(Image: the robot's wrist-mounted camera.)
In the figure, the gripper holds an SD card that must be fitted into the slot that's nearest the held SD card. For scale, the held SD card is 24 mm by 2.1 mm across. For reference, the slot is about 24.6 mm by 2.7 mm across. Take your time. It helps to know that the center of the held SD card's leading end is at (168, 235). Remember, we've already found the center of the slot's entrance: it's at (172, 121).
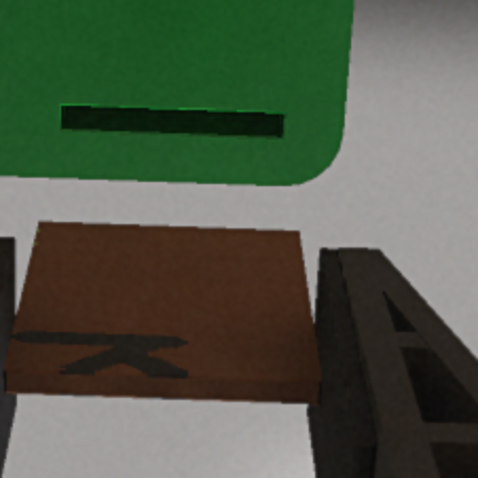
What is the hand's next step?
It's lined up and straight, so push it straight in.
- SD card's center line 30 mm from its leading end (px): (162, 376)
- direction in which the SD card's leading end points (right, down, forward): [0.01, -0.46, 0.89]
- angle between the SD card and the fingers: 0.2°
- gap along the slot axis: 34.5 mm
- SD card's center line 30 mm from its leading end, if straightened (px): (164, 375)
